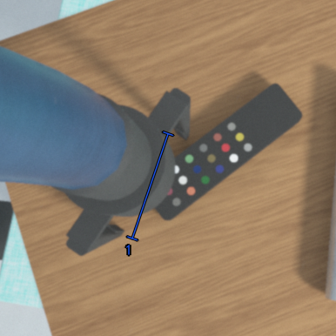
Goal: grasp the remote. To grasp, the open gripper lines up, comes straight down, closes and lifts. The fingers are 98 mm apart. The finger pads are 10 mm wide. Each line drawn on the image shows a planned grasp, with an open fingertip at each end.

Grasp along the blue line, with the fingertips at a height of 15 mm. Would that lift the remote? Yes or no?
No
